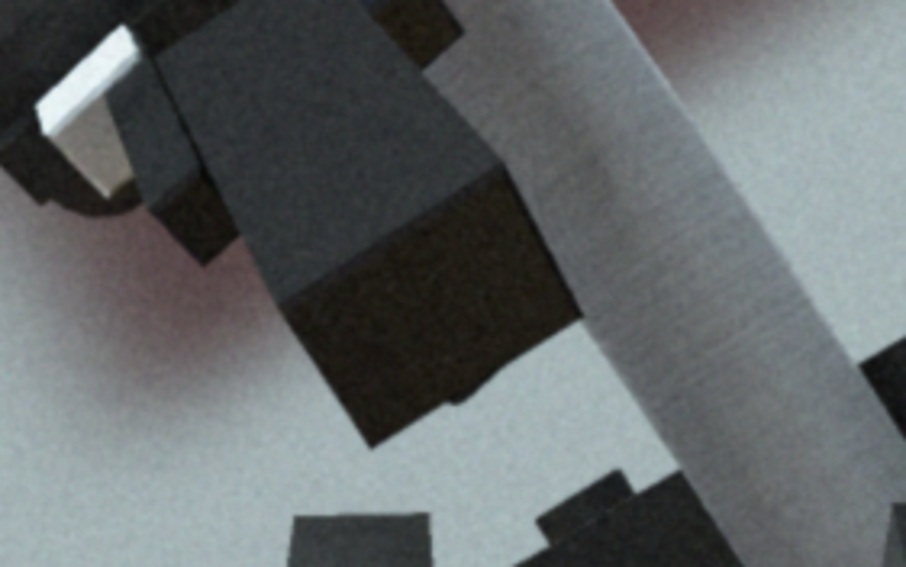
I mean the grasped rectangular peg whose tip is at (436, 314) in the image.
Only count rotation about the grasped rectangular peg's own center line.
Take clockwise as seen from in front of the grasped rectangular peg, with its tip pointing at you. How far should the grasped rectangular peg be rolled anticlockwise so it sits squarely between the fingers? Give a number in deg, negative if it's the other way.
10
